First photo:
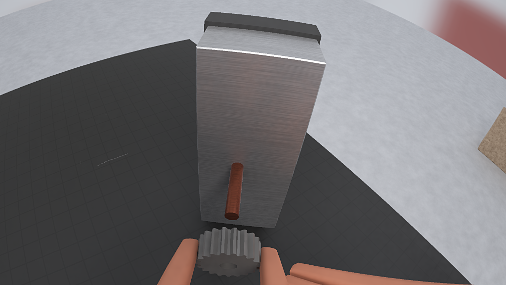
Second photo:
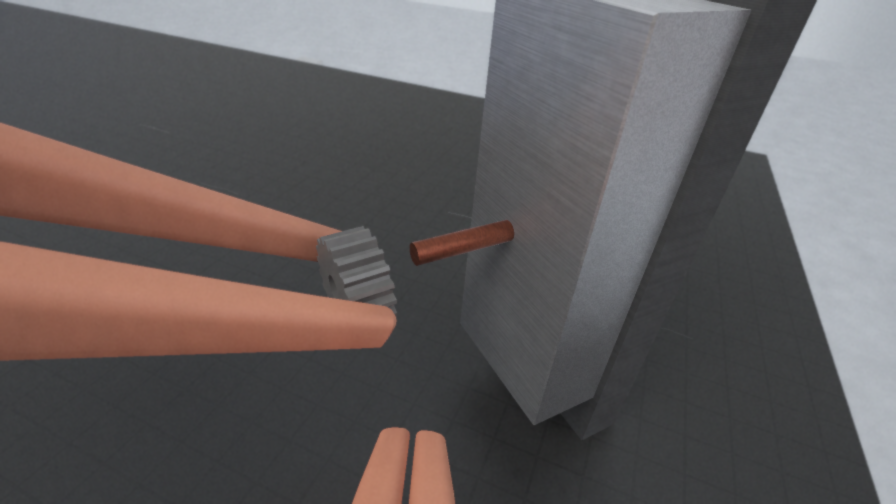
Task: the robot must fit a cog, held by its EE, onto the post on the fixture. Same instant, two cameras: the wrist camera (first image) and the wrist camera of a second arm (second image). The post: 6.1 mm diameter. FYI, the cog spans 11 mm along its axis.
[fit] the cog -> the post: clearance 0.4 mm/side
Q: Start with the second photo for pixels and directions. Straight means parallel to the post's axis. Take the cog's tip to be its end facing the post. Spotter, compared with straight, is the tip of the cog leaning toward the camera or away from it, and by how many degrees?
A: Away from the camera, 2.0°
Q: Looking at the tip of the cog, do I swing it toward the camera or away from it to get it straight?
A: Toward
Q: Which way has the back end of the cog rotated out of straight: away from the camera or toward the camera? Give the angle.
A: Toward the camera, 2.0°
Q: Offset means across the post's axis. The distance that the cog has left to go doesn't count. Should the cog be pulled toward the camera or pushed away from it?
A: pulled
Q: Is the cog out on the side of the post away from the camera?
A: Yes
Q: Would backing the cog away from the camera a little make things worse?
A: Yes
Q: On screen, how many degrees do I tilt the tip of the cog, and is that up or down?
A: 2.4°, down
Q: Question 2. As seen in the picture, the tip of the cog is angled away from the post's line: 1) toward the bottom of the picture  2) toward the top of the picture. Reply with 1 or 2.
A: 2
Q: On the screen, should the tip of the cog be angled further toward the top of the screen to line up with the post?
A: No
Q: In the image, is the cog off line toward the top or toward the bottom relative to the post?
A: Toward the bottom
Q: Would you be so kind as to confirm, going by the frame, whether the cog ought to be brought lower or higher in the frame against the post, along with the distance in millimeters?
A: Higher, 2.7 mm
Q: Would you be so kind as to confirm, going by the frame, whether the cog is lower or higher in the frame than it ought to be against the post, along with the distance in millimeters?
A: Lower, 2.7 mm
